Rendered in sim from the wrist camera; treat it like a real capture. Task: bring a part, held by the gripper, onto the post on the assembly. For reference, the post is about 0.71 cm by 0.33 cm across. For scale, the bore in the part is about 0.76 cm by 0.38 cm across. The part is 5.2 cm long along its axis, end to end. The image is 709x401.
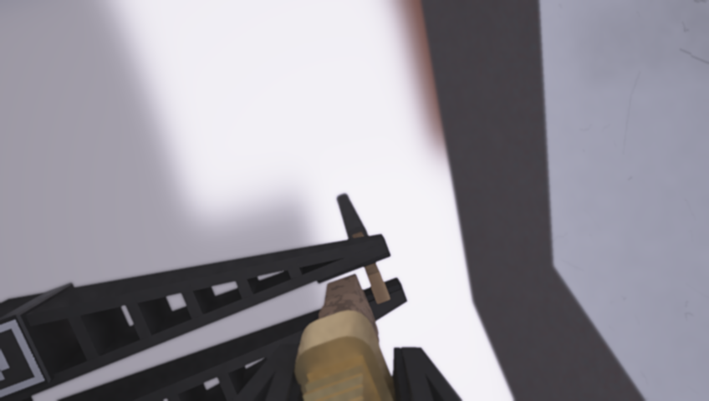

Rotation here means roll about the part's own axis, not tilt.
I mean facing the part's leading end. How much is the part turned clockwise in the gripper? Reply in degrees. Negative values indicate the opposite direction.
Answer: 22
